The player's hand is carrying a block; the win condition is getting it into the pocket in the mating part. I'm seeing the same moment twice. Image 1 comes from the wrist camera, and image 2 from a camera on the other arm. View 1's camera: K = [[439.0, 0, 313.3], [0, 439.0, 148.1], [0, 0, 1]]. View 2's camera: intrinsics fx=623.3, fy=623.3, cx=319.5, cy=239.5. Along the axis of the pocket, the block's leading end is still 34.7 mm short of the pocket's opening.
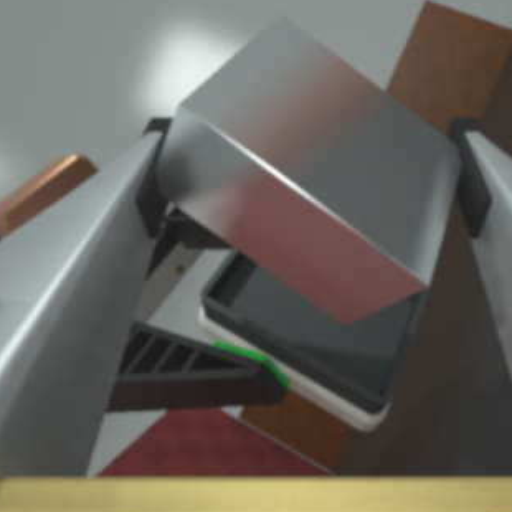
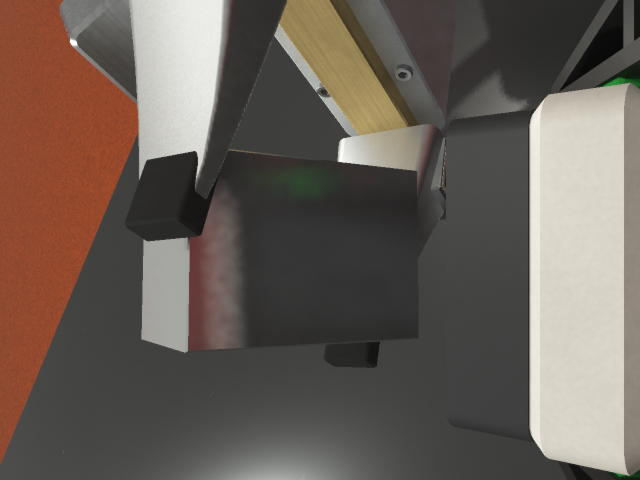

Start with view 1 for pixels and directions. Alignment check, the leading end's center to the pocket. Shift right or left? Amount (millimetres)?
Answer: Right, 12.4 mm
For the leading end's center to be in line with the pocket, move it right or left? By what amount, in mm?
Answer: Right, 12.4 mm
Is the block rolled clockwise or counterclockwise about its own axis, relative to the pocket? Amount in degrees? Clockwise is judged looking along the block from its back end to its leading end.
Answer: Counterclockwise, 3 degrees
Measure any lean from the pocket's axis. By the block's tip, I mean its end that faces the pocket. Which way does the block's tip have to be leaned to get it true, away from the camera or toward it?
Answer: Toward
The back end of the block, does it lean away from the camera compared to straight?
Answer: No
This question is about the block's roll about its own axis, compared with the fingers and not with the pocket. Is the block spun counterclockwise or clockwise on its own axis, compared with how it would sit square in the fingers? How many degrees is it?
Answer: Clockwise, 27 degrees
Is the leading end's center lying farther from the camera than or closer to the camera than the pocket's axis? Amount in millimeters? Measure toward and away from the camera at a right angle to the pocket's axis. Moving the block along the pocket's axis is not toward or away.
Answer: Farther, 2.0 mm
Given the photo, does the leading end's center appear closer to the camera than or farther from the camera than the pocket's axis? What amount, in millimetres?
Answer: Farther, 2.0 mm
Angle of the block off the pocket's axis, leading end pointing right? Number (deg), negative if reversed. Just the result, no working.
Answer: -21
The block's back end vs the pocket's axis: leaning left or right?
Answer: Right
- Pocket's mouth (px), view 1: [321, 283]
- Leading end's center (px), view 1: [286, 199]
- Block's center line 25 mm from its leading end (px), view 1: [337, 141]
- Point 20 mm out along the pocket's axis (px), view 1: [330, 247]
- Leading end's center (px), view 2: [315, 251]
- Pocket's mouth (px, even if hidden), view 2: [522, 266]
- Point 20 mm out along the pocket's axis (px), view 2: [417, 263]
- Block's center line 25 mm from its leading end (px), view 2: [259, 255]
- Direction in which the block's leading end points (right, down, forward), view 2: [0.51, -0.06, -0.86]
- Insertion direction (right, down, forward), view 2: [0.79, 0.00, -0.61]
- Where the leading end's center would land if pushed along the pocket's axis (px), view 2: [493, 253]
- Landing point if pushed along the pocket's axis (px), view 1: [280, 270]
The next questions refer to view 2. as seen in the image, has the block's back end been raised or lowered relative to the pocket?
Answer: it's been lowered.
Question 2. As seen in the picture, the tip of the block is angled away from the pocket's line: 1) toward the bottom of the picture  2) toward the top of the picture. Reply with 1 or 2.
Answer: 2
